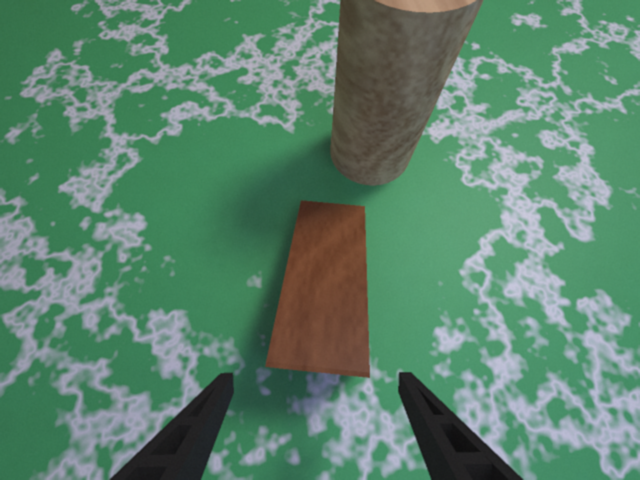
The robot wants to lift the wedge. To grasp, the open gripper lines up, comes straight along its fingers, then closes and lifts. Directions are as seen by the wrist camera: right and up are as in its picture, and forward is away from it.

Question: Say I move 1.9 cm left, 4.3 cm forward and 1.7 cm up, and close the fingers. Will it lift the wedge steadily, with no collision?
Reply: No.

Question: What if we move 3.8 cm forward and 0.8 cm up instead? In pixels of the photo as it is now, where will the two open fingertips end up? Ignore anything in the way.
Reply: [255, 330] and [378, 330]

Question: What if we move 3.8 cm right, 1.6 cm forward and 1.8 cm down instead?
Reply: [335, 406] and [478, 406]

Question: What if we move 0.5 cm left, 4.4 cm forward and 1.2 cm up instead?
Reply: [248, 317] and [366, 317]

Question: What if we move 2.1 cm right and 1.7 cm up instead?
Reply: [291, 336] and [456, 335]

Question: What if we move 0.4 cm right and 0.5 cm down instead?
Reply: [243, 396] and [408, 395]
